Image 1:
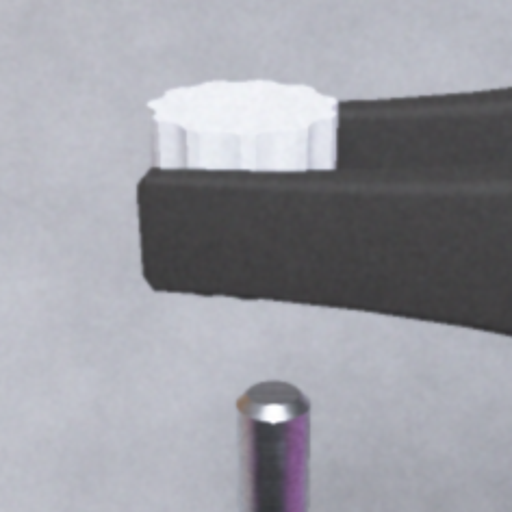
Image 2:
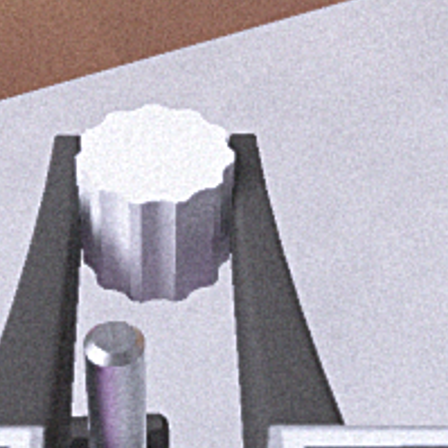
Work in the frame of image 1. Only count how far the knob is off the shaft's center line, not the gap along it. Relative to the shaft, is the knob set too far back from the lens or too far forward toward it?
Too far back from the lens, 5.5 mm.
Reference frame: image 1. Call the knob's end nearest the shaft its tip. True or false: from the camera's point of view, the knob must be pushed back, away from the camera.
False
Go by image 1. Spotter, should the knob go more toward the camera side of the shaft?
Yes
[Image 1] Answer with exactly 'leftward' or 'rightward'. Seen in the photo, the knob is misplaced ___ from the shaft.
leftward
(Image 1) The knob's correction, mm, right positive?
2.7 mm
